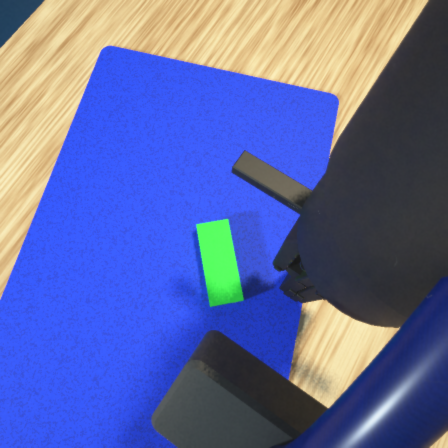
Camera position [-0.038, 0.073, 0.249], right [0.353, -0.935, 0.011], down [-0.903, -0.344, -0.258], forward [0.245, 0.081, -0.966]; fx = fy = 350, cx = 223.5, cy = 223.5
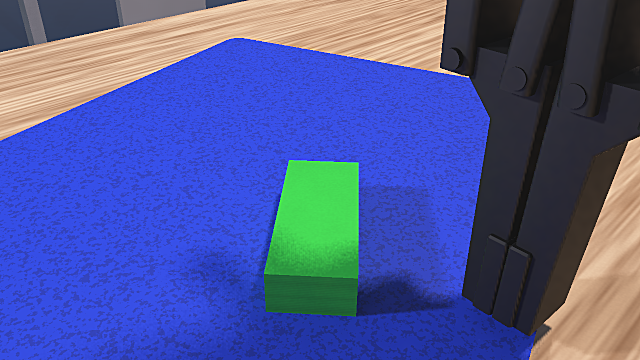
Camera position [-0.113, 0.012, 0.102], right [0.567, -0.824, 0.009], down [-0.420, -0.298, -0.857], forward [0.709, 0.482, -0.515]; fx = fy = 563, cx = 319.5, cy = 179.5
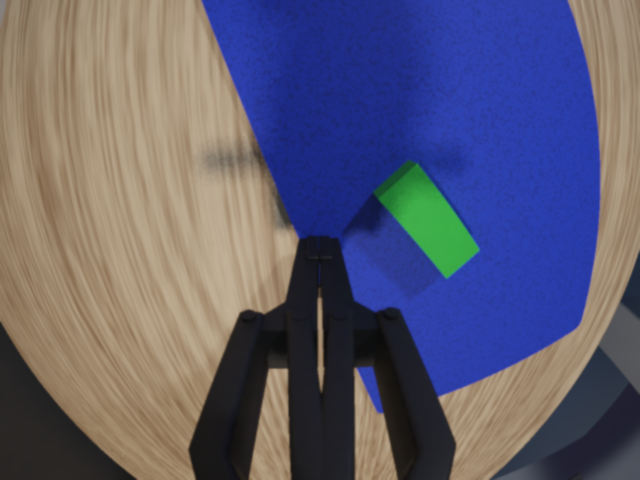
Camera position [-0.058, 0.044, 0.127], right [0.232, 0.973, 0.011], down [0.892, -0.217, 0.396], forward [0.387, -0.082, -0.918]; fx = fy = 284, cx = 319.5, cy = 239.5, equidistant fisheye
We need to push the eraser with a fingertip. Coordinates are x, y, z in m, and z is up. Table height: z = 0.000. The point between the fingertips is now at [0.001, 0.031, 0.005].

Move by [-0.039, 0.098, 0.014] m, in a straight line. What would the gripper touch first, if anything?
The eraser

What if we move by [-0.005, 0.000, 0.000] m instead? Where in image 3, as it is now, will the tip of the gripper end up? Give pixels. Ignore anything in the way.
[316, 245]

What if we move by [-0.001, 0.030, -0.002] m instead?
[378, 237]
